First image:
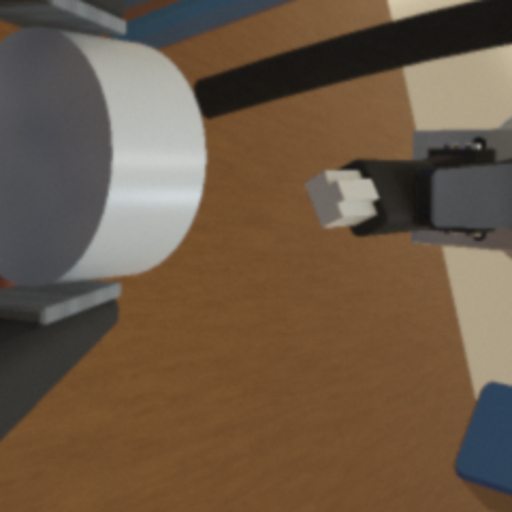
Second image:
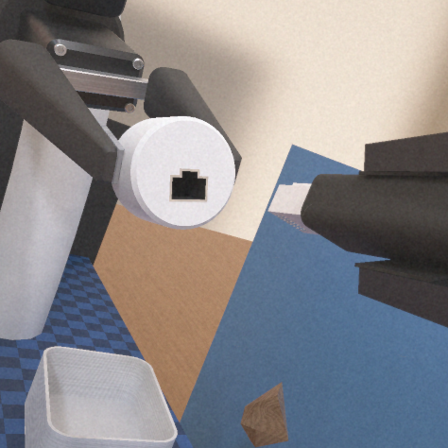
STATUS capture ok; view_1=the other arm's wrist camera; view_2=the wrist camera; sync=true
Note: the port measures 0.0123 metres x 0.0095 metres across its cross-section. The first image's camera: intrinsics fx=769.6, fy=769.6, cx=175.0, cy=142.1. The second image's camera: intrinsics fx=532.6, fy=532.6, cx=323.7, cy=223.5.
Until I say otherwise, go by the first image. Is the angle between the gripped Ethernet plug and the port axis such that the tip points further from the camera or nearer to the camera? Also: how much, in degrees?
Further, 2 deg

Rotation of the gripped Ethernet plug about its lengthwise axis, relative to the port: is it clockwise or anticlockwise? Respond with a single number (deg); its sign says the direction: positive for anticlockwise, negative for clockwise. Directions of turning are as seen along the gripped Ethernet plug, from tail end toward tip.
-26

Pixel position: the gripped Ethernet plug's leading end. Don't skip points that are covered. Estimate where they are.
x=322, y=199

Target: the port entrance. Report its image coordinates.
x=104, y=155

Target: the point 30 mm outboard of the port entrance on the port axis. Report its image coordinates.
x=217, y=158

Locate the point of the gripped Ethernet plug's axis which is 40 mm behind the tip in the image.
x=408, y=195

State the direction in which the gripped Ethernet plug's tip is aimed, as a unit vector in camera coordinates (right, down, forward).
[-0.71, -0.03, -0.70]

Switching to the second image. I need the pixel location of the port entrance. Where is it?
x=189, y=188

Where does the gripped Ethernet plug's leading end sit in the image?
x=291, y=209

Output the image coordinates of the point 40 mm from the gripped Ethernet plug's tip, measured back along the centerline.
x=431, y=223

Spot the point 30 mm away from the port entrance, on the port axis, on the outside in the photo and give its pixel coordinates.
x=236, y=196

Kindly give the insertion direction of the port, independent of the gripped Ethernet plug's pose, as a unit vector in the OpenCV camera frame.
[-0.65, -0.12, 0.75]

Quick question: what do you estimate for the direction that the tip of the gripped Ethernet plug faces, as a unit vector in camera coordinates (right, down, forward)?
[-0.66, -0.08, 0.75]

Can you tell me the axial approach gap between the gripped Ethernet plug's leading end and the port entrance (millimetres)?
68.4 mm

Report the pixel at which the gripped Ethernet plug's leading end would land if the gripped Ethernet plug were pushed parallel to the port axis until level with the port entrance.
x=164, y=187

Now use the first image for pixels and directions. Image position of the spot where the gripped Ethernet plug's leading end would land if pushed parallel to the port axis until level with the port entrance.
x=103, y=207

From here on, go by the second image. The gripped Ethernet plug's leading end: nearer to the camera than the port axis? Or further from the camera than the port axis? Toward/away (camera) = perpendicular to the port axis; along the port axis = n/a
Nearer

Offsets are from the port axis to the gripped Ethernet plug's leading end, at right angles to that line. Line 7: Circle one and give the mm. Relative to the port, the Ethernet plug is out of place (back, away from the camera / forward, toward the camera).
Forward, toward the camera, 8.9 mm
